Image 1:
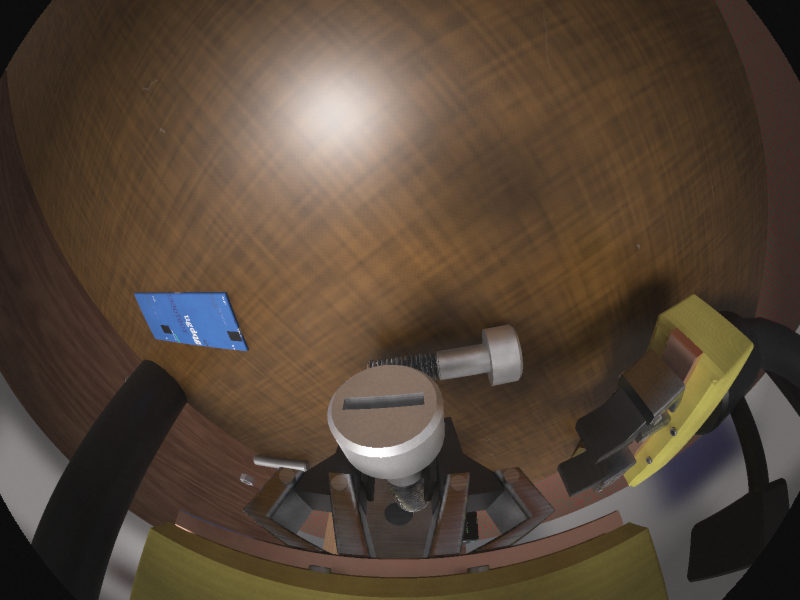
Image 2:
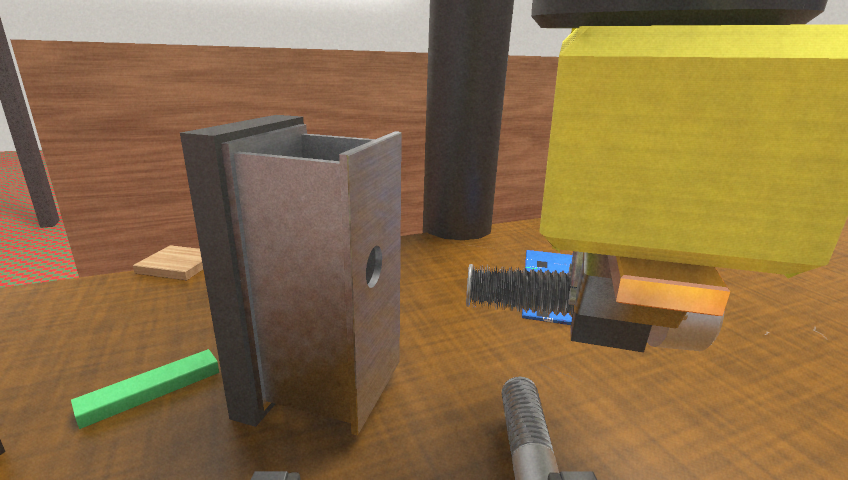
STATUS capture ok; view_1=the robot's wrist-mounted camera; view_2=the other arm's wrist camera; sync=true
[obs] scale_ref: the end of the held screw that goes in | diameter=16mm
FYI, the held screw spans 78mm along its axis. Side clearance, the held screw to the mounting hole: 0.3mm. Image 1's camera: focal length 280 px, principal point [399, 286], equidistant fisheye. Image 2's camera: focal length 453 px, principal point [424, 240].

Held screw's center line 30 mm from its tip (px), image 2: [554, 292]
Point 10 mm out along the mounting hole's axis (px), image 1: [399, 508]
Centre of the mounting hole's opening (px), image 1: [398, 513]
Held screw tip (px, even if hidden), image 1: [413, 497]
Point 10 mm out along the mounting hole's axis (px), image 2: [398, 270]
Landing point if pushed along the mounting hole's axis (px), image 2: [368, 269]
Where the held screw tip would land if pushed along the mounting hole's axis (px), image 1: [409, 516]
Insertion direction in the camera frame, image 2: [-0.96, -0.13, 0.26]
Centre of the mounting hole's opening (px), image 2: [374, 266]
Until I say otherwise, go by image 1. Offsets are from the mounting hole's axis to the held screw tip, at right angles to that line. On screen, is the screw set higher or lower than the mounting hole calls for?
lower
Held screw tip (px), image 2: [467, 285]
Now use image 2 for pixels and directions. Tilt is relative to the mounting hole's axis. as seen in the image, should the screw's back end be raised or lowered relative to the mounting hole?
it should be lowered.
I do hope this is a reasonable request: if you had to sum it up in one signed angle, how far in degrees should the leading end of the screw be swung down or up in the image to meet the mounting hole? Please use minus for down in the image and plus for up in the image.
+4°
